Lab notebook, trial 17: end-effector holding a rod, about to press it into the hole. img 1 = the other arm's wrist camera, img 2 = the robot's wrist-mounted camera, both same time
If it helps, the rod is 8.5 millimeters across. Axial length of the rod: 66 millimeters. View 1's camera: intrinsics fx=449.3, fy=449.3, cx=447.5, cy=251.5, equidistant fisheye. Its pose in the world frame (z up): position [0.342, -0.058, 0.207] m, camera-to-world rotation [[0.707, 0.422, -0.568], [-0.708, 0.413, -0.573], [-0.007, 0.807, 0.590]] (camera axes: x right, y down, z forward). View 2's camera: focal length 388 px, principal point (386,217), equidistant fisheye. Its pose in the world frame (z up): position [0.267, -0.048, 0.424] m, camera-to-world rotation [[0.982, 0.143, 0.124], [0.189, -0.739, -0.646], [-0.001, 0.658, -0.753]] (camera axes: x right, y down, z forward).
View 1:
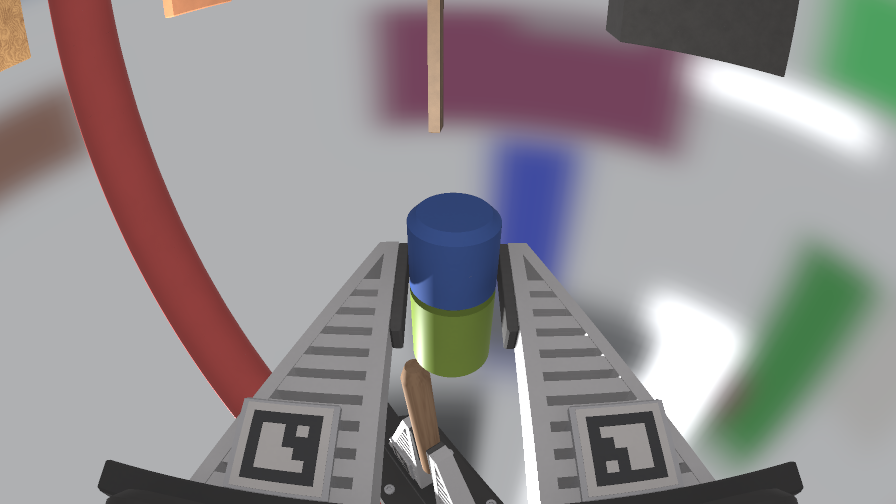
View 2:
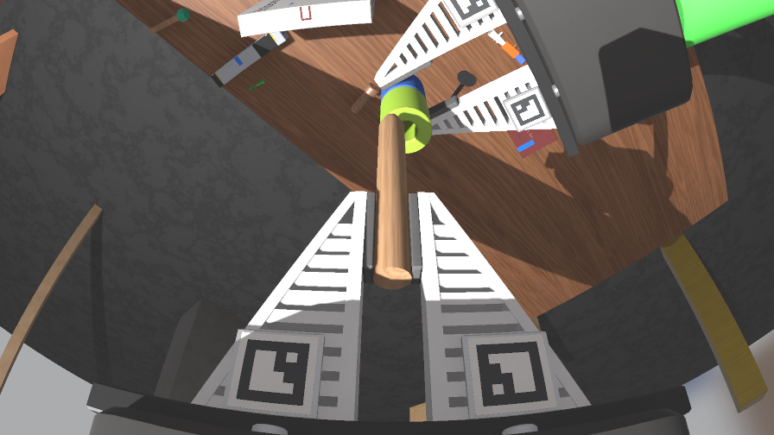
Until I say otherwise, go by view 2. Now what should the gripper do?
Tilt the rod's tail end 5 degrees towards the camera, pivoting on its tip. Shift the rod 5.0 mm right and 9.0 mm away from the camera. Then slide it straight in.
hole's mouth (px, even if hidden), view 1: (451,348)
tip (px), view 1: (413,366)
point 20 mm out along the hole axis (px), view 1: (450,393)
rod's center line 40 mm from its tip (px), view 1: (426,434)
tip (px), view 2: (391,119)
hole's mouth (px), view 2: (406,131)
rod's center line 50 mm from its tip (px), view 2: (392,224)
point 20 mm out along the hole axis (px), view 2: (408,160)
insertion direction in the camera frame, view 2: [0.00, -0.65, 0.76]
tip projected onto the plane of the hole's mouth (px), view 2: (391,110)
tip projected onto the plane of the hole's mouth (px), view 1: (412,349)
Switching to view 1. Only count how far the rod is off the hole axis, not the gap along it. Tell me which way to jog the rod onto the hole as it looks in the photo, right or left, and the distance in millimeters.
Right, 10.3 millimeters
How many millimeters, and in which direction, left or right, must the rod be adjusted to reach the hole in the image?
10.3 mm, right
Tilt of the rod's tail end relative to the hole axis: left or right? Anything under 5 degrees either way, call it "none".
none
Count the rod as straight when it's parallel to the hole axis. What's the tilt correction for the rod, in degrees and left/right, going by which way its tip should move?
4° right
